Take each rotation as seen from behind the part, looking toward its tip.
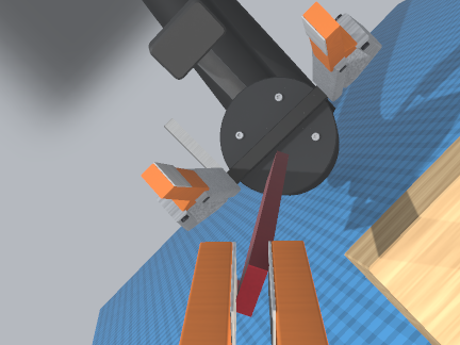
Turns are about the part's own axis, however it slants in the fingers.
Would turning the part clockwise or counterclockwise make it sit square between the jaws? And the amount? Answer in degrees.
Counterclockwise, 18 degrees
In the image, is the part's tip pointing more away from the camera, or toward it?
Away
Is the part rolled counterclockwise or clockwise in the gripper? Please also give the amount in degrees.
Clockwise, 18 degrees
